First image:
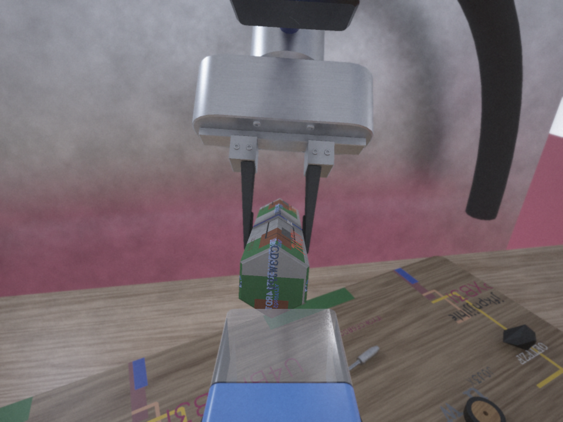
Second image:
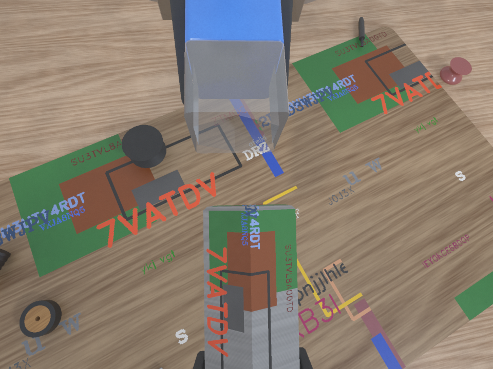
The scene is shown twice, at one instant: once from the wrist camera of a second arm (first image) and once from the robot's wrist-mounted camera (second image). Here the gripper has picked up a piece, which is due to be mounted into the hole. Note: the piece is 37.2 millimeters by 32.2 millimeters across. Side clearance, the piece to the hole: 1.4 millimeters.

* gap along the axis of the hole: 33.0 mm
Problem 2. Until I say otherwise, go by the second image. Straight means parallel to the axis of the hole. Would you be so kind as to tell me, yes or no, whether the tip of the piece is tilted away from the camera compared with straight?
No
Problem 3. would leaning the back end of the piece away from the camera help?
no
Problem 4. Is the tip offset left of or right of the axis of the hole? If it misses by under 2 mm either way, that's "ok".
right
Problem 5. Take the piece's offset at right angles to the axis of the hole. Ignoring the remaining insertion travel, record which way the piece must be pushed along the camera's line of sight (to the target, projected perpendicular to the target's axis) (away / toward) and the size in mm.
Away, 10.5 mm
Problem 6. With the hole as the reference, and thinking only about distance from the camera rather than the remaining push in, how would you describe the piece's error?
Closer to the camera than the target
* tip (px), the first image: (273, 283)
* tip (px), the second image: (249, 205)
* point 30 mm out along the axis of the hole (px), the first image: (281, 306)
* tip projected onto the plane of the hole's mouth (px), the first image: (271, 334)
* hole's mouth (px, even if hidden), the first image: (281, 356)
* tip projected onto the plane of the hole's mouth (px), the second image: (245, 125)
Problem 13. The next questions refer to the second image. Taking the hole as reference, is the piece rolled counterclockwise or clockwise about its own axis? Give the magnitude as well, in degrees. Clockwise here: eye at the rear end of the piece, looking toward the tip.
4 deg counterclockwise
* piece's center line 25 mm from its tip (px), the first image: (275, 264)
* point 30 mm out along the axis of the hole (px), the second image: (238, 202)
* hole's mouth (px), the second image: (236, 135)
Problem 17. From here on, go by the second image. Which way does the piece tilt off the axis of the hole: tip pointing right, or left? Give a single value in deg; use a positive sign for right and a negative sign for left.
1
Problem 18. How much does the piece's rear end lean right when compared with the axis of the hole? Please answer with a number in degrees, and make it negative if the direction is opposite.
-1
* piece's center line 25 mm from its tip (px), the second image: (250, 271)
